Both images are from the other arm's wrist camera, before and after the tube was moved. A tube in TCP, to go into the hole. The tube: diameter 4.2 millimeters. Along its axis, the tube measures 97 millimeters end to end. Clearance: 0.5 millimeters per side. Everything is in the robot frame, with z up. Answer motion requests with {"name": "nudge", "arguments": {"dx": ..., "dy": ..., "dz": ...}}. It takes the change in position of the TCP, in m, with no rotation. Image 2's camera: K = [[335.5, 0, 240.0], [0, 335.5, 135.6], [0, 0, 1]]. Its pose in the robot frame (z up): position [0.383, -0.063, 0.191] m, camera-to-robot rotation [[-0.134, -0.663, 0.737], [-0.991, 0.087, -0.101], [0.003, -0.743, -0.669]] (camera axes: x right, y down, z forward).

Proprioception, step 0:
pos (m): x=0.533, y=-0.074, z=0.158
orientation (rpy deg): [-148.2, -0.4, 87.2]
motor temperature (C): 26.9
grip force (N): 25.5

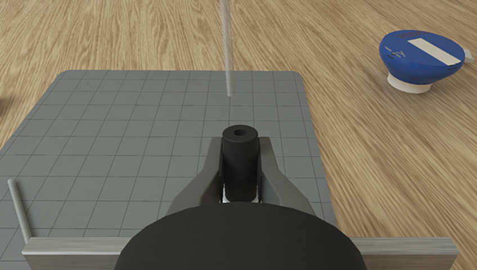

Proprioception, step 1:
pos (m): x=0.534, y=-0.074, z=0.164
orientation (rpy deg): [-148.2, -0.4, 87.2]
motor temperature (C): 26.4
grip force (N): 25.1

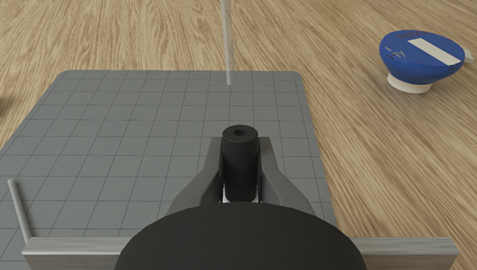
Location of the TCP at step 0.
x=0.533, y=-0.074, z=0.158
